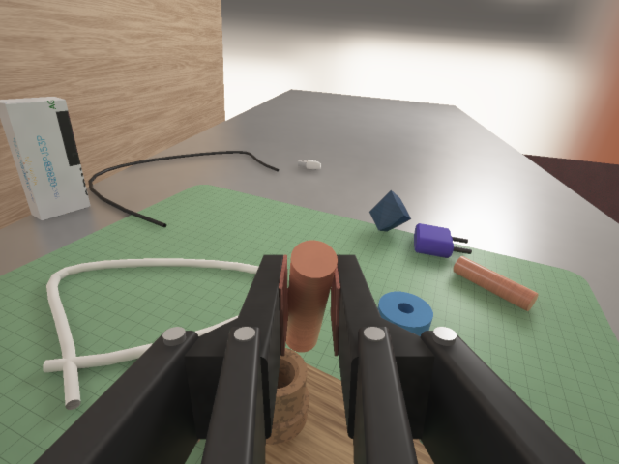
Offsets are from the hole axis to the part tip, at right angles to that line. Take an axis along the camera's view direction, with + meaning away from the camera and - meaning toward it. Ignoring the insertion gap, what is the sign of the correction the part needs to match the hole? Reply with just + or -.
-

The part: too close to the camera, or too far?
Too far

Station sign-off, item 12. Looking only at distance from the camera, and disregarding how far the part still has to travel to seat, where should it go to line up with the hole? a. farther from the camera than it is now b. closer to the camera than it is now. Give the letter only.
b

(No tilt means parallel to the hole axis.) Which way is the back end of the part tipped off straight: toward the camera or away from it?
The back end is tipped toward the camera.

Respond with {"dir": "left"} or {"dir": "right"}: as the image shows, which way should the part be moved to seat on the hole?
{"dir": "left"}

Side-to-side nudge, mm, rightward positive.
-9.3 mm

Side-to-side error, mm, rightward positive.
9.3 mm
